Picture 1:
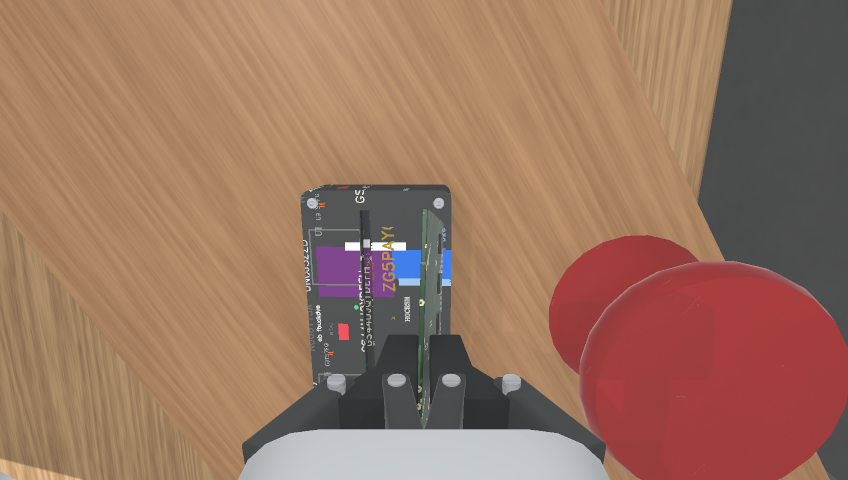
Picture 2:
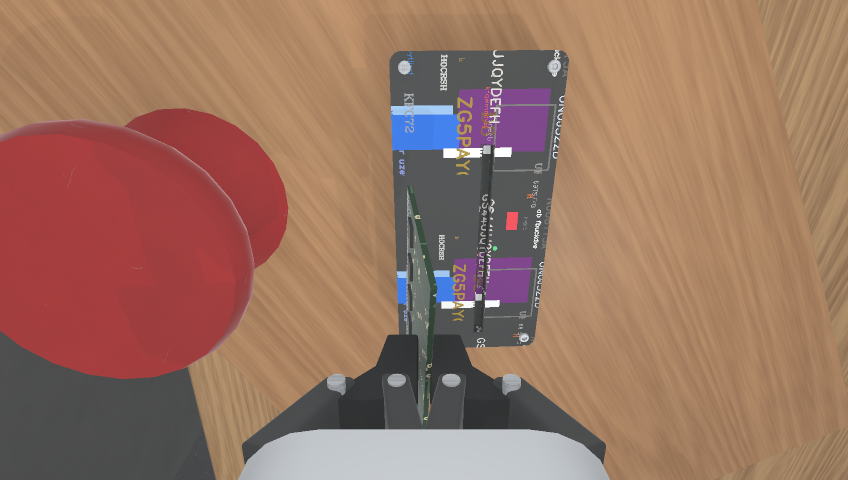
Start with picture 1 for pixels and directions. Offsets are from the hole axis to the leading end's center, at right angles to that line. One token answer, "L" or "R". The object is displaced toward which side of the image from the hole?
R

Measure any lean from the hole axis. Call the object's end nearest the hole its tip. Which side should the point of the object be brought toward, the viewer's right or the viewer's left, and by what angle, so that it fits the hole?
The viewer's left, 10°

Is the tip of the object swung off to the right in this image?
Yes.

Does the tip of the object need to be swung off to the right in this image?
No.

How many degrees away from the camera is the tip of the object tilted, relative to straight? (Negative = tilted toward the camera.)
14°

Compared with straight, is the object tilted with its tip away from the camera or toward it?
It's tilted with its tip away from the camera.

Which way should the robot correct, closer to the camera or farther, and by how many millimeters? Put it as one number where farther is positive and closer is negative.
+8.1 mm

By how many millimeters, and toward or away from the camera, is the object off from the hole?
8.1 mm toward the camera.

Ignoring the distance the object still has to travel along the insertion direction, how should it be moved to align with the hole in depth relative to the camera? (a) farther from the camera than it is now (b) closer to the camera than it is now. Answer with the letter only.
a
